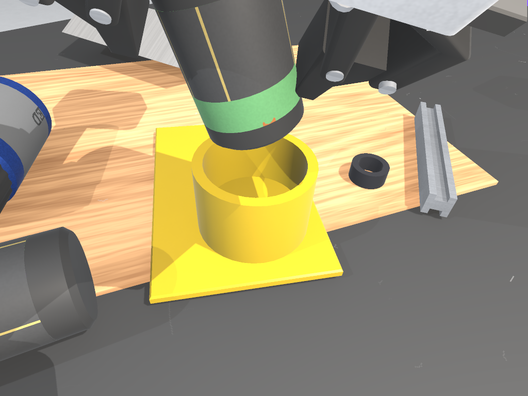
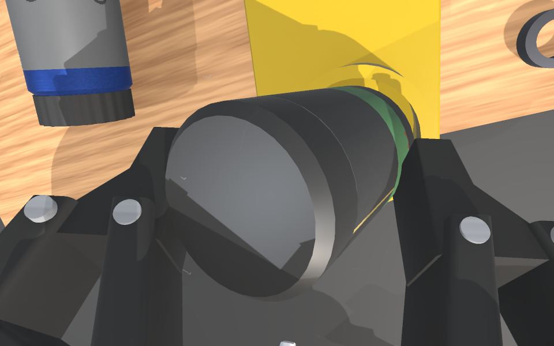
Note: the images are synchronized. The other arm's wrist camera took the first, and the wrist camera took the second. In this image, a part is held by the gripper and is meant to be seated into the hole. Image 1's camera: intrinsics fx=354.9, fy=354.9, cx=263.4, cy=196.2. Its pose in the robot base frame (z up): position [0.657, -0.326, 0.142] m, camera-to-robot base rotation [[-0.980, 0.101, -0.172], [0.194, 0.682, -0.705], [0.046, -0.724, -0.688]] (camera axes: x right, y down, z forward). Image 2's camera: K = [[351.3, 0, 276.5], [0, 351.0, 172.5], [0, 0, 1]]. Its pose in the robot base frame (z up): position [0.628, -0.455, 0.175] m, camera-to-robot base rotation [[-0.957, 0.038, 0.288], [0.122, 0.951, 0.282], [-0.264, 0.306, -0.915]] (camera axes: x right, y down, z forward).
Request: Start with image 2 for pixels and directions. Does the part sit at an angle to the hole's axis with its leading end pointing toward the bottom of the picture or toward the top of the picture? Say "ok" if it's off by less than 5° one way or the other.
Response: ok

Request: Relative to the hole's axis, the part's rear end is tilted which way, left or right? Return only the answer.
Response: Left

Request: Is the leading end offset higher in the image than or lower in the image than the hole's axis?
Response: Higher

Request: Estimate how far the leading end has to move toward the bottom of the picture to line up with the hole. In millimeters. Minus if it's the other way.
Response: 1.7
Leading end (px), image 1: (256, 123)
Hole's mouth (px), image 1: (255, 161)
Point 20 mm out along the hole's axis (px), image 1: (257, 114)
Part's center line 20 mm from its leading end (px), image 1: (240, 69)
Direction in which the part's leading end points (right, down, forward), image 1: [0.25, 0.70, 0.67]
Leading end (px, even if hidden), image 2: (353, 146)
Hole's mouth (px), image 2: (355, 140)
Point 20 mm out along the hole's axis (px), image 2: (351, 156)
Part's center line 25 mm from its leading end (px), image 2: (314, 167)
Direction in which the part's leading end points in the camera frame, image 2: [0.53, -0.25, 0.81]
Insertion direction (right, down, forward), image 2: [0.26, -0.31, 0.91]
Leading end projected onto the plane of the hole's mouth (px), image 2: (356, 135)
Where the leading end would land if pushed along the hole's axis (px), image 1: (255, 158)
